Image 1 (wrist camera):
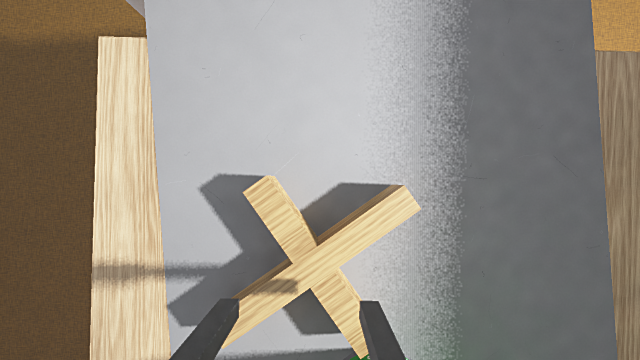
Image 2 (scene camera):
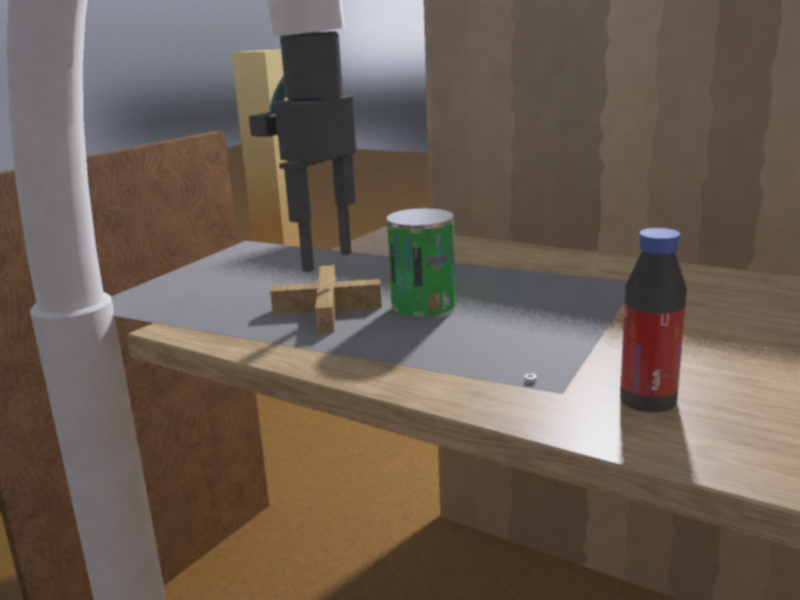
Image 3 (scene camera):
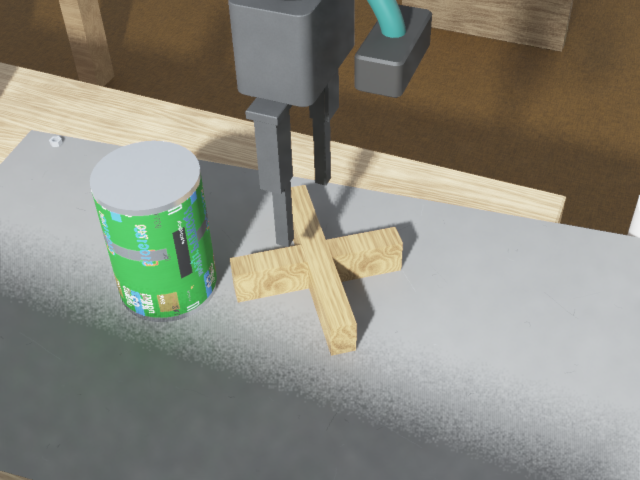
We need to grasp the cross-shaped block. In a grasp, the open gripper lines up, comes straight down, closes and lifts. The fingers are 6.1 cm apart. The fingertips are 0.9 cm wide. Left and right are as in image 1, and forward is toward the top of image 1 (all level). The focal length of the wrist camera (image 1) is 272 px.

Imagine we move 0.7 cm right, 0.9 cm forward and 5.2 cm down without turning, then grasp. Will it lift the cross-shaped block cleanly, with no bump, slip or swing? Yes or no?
Yes

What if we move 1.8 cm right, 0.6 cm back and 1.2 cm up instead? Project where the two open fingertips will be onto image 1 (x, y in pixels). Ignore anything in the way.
(270, 330) and (399, 332)
